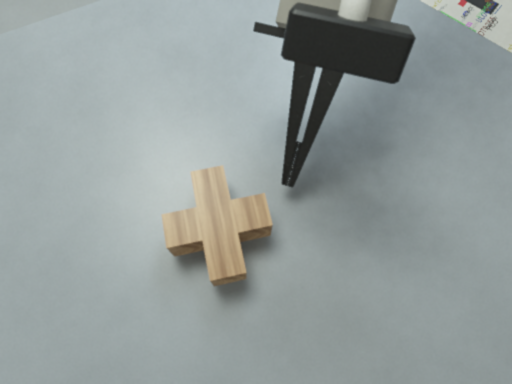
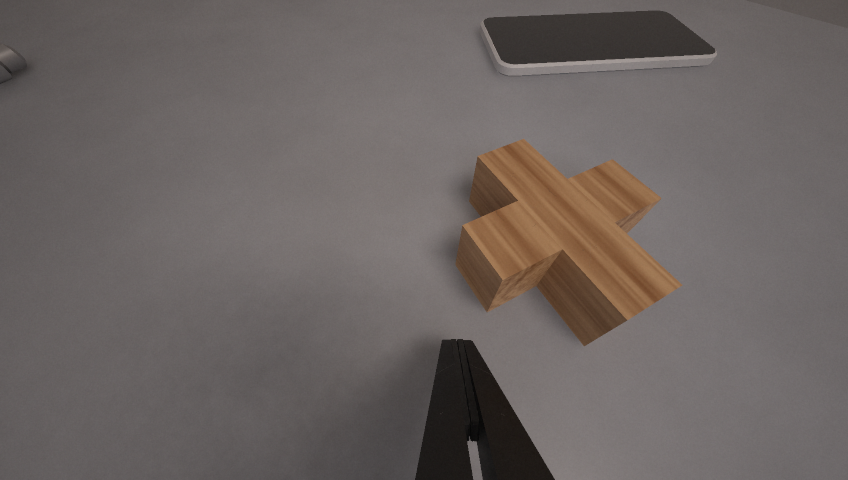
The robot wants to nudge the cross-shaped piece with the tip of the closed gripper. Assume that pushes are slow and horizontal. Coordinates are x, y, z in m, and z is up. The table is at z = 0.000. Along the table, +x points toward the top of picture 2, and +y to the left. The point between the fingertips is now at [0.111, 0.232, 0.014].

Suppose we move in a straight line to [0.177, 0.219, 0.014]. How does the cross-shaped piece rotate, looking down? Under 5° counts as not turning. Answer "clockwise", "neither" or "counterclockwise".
clockwise

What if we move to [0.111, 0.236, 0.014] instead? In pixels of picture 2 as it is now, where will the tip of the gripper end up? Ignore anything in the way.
[443, 345]

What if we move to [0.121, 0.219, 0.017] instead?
[496, 311]

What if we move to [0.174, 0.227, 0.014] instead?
[459, 196]
